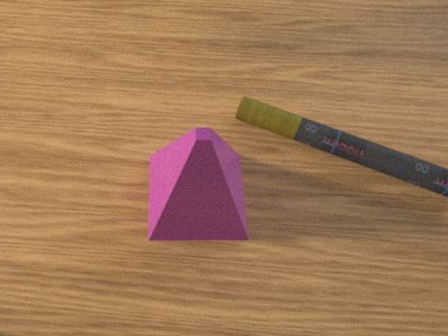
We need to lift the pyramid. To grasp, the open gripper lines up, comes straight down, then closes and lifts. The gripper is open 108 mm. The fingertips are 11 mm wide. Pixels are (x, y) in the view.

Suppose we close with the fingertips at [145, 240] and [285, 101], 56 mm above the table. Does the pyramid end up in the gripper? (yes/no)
no
